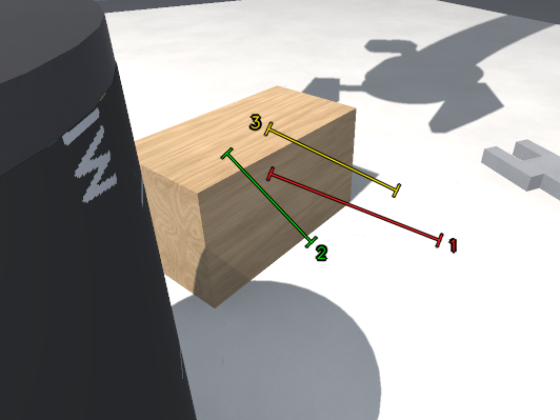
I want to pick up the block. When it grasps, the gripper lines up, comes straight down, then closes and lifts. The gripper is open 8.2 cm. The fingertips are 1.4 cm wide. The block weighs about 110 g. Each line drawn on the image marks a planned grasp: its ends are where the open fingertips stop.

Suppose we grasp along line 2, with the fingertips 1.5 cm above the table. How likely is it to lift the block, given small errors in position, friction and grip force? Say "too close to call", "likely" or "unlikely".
likely
